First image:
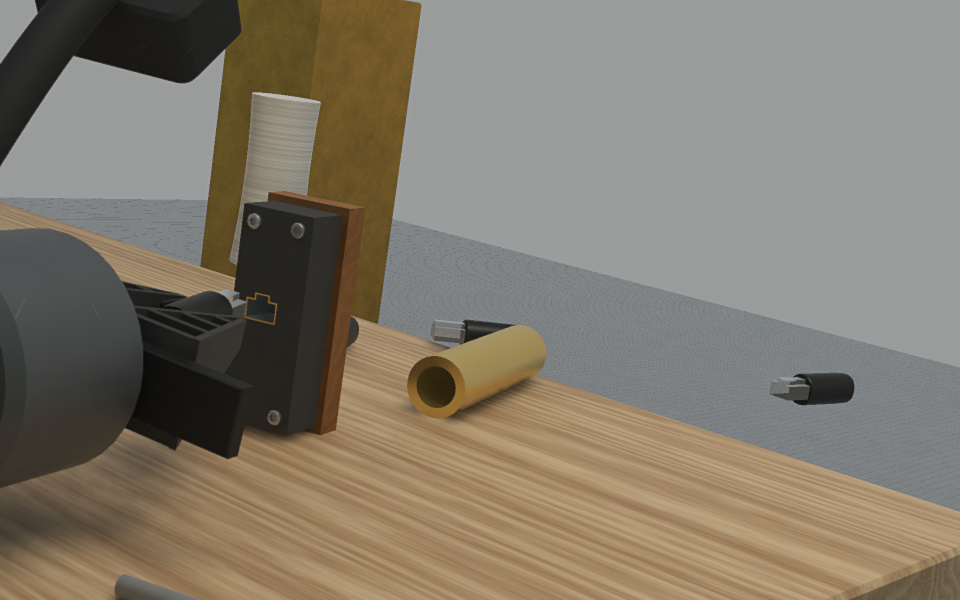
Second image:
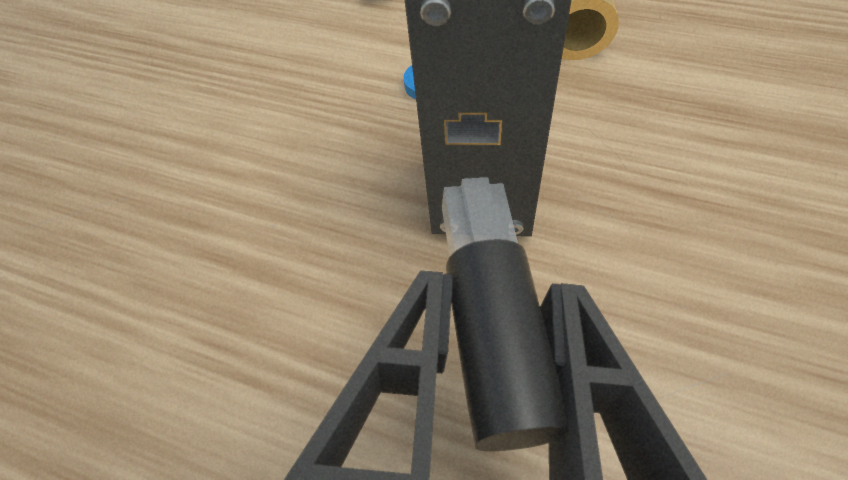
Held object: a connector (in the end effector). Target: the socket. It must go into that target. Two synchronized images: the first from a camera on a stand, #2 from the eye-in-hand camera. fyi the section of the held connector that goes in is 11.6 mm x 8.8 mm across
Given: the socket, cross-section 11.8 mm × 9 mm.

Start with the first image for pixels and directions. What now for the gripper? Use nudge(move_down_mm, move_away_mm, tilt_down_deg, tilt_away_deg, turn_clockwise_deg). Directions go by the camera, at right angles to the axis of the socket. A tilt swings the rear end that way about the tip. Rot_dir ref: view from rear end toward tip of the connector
nudge(3.5, 1.8, -5, 10, -7)
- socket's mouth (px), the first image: (260, 310)
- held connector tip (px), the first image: (230, 306)
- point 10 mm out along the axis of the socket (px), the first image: (245, 313)
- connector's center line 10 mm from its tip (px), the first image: (218, 310)
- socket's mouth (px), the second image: (472, 132)
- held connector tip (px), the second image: (471, 194)
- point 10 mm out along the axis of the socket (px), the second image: (471, 166)
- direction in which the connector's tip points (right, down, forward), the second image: [-0.11, -0.83, 0.54]
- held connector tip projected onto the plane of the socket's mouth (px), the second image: (474, 119)
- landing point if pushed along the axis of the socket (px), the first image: (263, 300)
